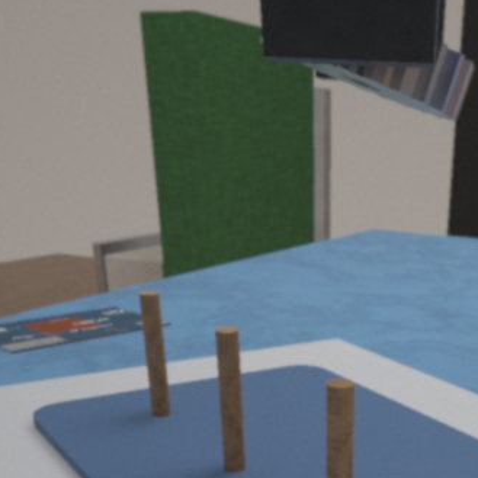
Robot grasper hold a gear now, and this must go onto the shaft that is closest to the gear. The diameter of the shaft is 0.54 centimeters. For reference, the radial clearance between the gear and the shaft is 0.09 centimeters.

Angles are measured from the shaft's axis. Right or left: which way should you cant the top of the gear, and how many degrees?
Left, 17 degrees
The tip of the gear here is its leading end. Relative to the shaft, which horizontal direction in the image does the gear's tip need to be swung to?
Right
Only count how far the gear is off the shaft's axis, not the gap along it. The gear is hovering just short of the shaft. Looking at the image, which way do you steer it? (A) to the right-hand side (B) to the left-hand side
B
